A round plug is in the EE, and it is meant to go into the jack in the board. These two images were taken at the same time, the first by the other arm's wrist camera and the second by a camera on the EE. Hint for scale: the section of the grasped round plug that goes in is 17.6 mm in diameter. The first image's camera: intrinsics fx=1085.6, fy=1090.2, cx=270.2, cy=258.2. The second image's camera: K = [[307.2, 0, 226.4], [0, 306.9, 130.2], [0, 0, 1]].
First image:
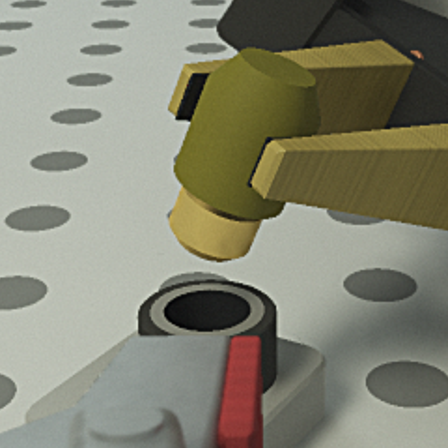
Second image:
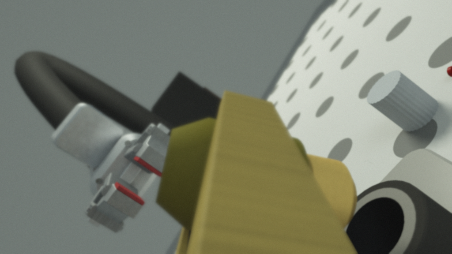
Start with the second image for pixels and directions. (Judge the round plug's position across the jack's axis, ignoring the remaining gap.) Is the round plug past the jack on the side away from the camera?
No
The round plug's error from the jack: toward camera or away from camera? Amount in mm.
Toward camera, 3.5 mm.
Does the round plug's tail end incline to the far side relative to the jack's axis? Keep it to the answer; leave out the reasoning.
No
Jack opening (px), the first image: (207, 310)
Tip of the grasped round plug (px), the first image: (205, 244)
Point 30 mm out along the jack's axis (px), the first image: (203, 174)
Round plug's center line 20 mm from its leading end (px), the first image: (239, 160)
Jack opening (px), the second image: (372, 229)
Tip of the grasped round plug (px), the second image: (340, 200)
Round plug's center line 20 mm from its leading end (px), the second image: (257, 183)
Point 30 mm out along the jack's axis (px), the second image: (274, 161)
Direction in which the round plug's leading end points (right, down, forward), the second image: [0.96, 0.22, 0.17]
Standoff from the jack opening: 13.2 mm
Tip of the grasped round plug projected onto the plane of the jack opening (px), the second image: (383, 230)
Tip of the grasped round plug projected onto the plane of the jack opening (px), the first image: (206, 301)
